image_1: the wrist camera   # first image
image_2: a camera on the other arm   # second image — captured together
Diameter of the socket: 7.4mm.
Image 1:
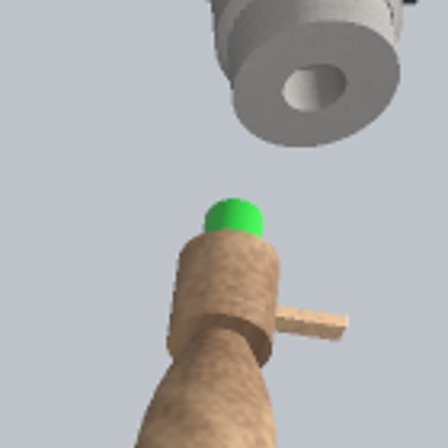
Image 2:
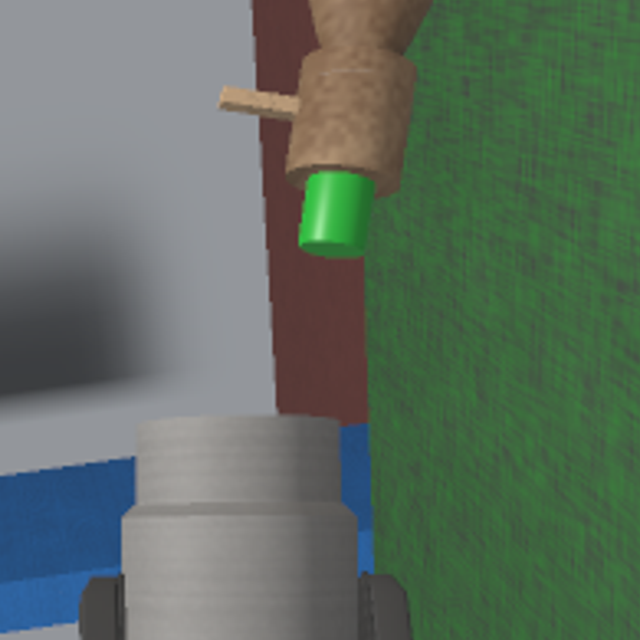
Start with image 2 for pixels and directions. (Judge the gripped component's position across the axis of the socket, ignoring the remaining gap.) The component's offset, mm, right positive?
9.3 mm
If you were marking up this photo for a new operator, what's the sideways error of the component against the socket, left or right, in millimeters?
Right, 9.3 mm
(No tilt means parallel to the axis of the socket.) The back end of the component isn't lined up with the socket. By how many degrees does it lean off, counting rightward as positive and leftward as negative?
+9°
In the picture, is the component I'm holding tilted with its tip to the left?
Yes
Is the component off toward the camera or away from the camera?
away from the camera
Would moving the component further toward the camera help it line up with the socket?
Yes
